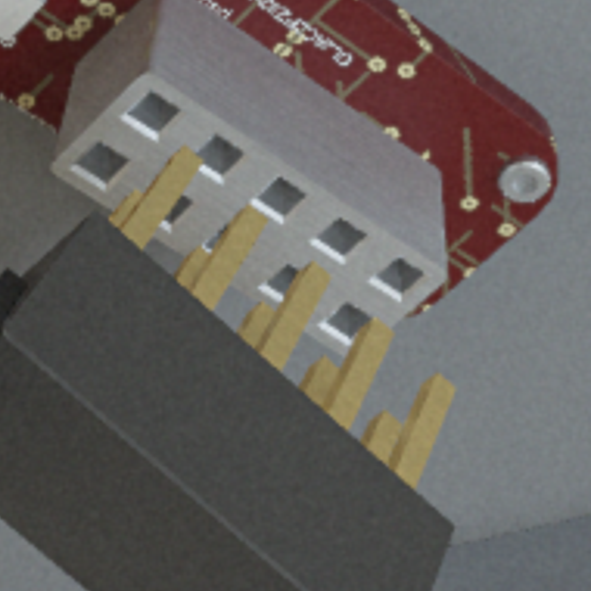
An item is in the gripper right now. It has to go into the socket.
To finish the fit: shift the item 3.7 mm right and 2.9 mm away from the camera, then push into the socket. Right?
No. That move goes the wrong way. Swing the item's back end 19 degrees right, pivoting on its leading end. Shift the item 3.7 mm left and 2.9 mm away from the camera. Then push it straight in.
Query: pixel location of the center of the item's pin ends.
[289, 294]
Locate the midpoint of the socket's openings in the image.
[255, 223]
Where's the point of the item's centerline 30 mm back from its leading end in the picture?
[152, 535]
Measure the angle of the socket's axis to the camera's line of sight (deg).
40 degrees
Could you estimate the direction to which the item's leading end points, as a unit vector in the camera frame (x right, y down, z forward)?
[0.24, -0.45, 0.86]
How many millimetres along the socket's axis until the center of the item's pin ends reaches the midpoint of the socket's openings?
13.6 mm
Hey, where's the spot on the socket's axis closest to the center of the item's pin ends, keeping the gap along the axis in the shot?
[247, 317]
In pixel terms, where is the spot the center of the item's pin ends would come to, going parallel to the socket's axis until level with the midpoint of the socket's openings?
[294, 202]
